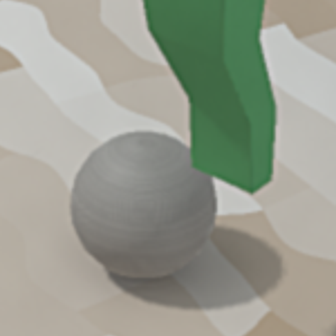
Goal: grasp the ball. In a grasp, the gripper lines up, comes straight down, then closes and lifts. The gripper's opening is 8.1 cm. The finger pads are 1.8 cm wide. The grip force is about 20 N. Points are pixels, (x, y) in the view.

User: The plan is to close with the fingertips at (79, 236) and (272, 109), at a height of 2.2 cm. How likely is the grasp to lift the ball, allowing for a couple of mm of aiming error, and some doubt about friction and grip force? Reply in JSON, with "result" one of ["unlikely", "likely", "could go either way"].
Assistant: {"result": "likely"}
